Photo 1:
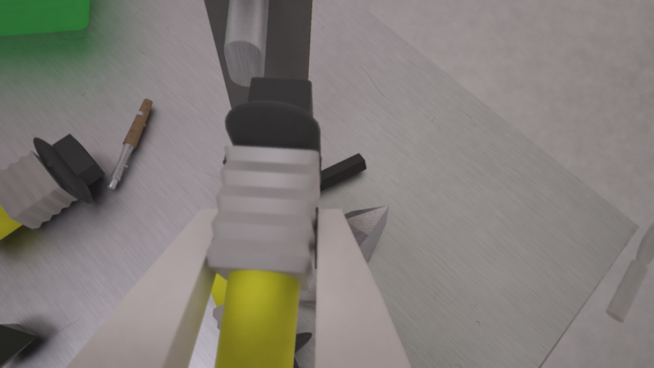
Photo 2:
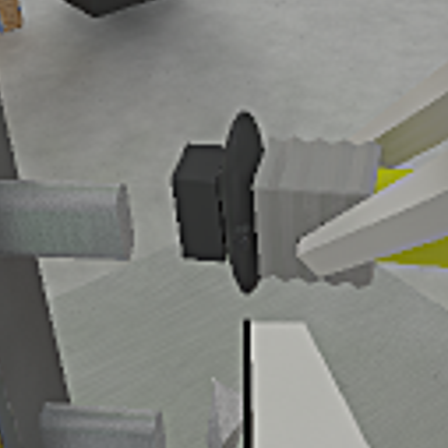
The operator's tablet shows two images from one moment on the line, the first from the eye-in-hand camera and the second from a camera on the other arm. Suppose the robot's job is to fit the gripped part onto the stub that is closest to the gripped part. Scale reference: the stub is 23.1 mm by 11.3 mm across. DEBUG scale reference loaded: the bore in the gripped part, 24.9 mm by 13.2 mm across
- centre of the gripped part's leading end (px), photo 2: (184, 201)
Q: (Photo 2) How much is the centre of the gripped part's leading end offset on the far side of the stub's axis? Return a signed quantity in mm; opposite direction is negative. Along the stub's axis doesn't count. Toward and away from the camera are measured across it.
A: 12.0
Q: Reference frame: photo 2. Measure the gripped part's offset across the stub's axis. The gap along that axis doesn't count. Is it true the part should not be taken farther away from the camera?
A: Yes
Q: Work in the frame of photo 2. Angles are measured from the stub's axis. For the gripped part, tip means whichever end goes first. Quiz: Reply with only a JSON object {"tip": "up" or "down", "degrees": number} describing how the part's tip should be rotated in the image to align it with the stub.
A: {"tip": "down", "degrees": 2}
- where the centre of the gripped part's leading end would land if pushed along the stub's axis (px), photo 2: (137, 200)
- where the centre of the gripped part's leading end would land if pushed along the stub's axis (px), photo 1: (286, 70)
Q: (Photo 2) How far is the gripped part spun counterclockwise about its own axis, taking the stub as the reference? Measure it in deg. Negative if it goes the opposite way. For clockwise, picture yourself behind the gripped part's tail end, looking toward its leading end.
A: 4
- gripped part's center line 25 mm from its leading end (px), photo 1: (276, 179)
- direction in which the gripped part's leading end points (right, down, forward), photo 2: [-0.97, -0.08, 0.22]
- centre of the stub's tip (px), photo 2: (125, 222)
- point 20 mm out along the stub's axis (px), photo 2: (196, 225)
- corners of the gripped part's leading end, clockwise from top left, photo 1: (250, 76), (311, 79), (314, 130), (264, 127)
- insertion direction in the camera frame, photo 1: [0.00, -0.93, 0.38]
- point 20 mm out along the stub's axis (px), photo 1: (240, 119)
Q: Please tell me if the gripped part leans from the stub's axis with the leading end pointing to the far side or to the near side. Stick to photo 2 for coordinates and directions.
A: far side
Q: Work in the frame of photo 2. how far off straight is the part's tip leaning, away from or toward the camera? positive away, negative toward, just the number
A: +3°
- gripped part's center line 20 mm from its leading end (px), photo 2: (253, 206)
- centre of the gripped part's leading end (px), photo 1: (285, 106)
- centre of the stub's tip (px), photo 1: (244, 65)
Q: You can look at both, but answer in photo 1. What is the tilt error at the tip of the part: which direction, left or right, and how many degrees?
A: Right, 4°
